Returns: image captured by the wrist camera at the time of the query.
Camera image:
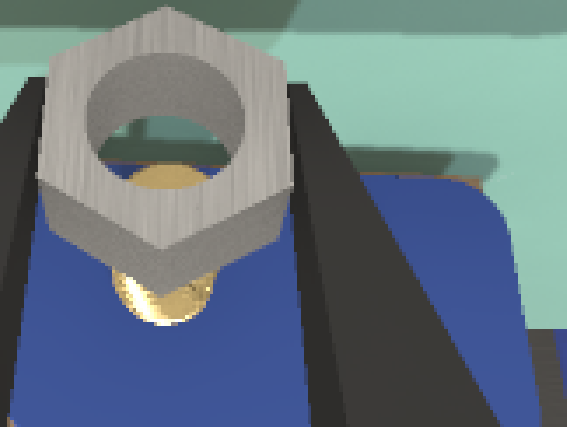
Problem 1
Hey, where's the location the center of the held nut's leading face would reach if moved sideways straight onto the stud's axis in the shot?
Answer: [176, 171]
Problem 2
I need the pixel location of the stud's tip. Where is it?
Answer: [171, 214]
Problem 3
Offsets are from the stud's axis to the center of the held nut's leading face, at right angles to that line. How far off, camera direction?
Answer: 1.1 mm too close to the camera.
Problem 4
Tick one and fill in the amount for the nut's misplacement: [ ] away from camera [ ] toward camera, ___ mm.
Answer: Toward camera, 1.1 mm
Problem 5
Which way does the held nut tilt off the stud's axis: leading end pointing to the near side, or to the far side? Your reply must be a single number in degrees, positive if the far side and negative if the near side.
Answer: -3.3
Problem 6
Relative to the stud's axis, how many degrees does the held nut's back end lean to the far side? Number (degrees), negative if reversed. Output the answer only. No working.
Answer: 3.3
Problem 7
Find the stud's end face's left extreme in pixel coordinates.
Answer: [116, 207]
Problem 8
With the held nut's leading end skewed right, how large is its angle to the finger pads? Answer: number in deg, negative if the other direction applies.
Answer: 0.0
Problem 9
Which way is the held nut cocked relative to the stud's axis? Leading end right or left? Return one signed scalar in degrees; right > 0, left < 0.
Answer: 2.1
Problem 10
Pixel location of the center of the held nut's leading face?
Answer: [163, 176]
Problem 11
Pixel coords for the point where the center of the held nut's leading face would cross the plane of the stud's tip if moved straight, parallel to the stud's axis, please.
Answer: [158, 219]
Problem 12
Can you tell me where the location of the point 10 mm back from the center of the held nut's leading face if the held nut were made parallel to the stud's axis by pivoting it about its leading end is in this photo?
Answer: [166, 147]
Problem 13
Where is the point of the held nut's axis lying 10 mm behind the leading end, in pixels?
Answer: [163, 143]
